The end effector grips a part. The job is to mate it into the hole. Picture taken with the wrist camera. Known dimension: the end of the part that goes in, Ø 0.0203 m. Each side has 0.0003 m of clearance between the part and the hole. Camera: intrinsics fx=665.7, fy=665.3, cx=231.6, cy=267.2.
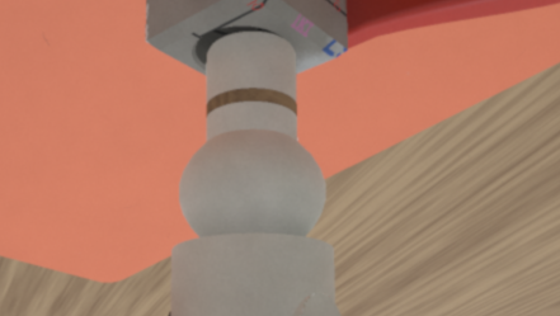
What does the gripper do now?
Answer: Shift the part 2.3 mm left and 0.6 mm farther from the camera. Then slide it straight in.
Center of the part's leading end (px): (251, 53)
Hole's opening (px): (240, 53)
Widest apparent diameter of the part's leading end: 84 px
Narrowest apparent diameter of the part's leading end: 42 px
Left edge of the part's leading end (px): (209, 54)
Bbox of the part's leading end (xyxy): [209, 31, 293, 73]
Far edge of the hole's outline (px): (241, 76)
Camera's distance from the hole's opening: 16.0 cm
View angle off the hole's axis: 60 deg
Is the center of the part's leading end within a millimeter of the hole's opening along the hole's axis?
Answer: Yes
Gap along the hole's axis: 0.5 mm
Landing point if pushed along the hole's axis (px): (251, 52)
